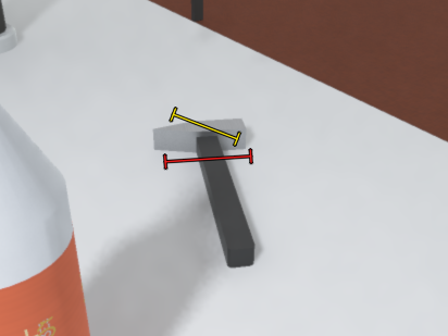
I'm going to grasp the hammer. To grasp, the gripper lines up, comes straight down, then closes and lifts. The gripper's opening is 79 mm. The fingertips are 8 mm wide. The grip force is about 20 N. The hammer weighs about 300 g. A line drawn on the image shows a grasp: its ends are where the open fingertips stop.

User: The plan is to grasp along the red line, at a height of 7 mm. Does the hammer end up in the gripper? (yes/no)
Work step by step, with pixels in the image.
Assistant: Open fingertips: [165, 161] and [250, 156]
Way in: clear.
The fingers overlap it by 10 mm from their tips.
Width at the pads: 19 mm
Once gripped, the pads press on it head-on.
Weight: about 300 g
Center of mass: [209, 141], 26 mm horizontally from the middle of where it's gripped
The pads can hold that.
Answer: yes
